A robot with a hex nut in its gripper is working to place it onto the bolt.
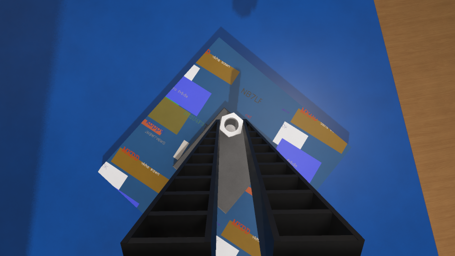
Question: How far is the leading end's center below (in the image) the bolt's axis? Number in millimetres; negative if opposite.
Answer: -1.3

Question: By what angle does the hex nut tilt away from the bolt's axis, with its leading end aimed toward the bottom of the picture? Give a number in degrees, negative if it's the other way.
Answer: 0

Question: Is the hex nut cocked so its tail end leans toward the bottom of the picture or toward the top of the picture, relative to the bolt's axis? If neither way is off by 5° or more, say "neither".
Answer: neither

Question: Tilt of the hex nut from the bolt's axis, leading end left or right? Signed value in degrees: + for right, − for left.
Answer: 0
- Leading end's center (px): (231, 125)
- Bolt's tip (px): (230, 129)
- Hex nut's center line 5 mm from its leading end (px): (231, 125)
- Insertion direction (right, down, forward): [0.00, 0.10, 0.99]
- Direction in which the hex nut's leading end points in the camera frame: [0.00, 0.11, 0.99]
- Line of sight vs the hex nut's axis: 5°
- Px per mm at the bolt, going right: 1.1

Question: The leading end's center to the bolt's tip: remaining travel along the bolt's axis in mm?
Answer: Can't tell exactly when looking along the axis: about 7 to 29 mm. A side view would settle it.
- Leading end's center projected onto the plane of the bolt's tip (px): (230, 128)
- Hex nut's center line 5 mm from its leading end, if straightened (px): (231, 125)
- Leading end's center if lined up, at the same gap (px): (230, 127)
